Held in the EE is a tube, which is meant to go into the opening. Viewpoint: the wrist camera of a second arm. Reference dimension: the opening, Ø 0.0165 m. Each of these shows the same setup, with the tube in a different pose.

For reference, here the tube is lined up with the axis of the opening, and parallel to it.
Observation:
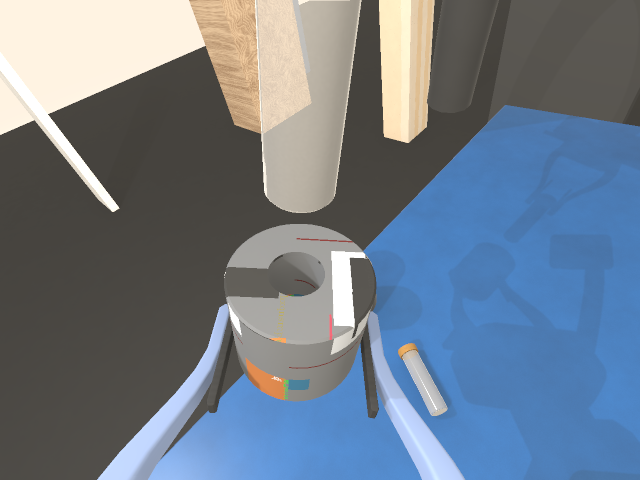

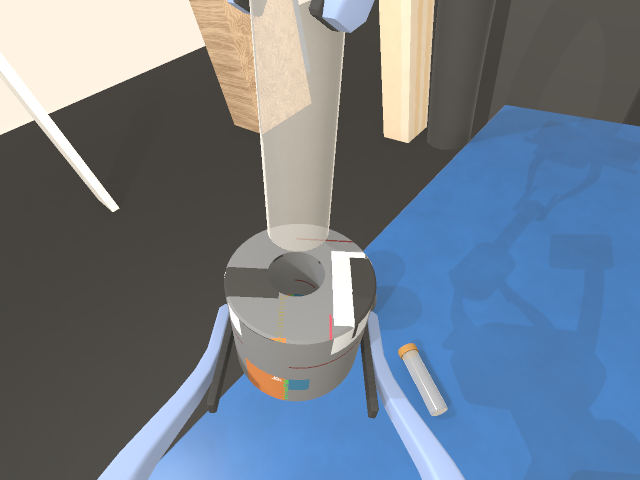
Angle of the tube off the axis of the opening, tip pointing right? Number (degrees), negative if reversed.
2

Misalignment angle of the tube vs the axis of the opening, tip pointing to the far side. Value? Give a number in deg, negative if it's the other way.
-2

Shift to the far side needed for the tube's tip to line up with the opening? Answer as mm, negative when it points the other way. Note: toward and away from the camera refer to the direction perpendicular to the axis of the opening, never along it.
-2.8

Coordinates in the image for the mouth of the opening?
[296, 272]

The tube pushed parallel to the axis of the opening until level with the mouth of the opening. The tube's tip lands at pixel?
[296, 265]

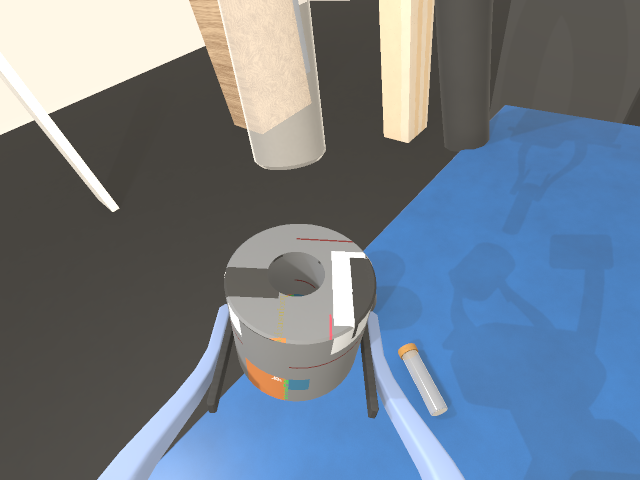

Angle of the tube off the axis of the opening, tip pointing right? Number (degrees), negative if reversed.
11

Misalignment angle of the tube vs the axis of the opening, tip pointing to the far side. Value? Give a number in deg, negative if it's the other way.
-13

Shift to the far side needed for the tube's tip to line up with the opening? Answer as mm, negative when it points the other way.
-4.6

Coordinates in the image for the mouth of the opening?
[296, 272]

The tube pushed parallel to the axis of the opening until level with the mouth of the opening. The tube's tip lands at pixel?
[288, 260]

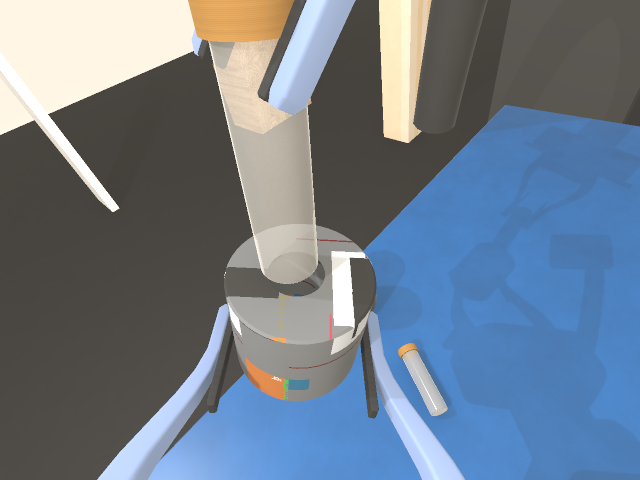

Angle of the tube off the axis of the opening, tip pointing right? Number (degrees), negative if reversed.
7

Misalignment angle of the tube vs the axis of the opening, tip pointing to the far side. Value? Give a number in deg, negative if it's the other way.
-4

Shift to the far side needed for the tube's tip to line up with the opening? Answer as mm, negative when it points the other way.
-0.2

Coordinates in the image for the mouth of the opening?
[296, 272]

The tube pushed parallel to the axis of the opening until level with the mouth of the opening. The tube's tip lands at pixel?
[289, 272]

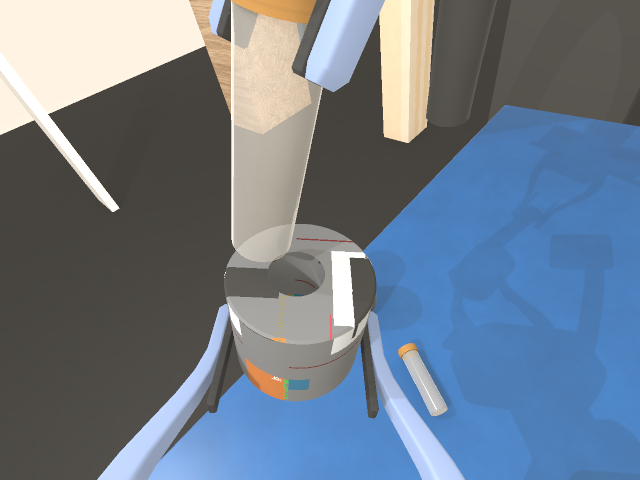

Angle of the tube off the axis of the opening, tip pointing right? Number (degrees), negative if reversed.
-6

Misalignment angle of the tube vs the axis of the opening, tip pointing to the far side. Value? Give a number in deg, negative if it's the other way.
5

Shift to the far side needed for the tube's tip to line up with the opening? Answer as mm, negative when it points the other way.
-4.4

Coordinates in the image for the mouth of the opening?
[296, 272]

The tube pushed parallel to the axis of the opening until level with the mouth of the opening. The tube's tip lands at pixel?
[263, 262]
